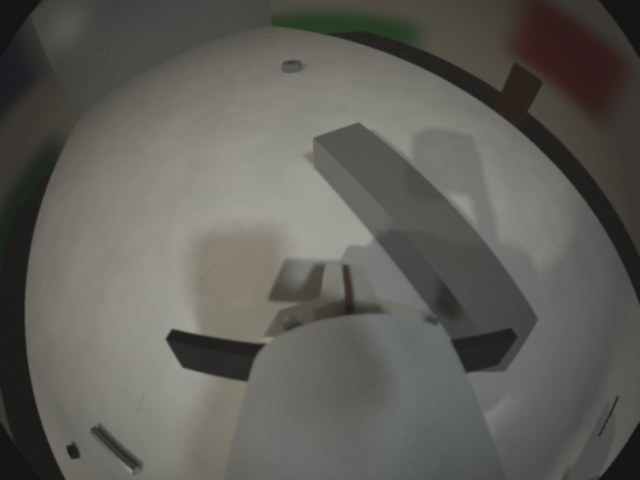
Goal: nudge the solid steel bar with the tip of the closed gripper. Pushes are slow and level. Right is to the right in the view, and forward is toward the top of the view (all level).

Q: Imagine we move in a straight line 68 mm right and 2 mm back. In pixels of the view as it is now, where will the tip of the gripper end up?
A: [464, 276]

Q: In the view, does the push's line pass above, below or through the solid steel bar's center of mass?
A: Below it

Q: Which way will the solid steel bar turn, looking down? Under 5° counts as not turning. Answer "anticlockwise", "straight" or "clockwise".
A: anticlockwise
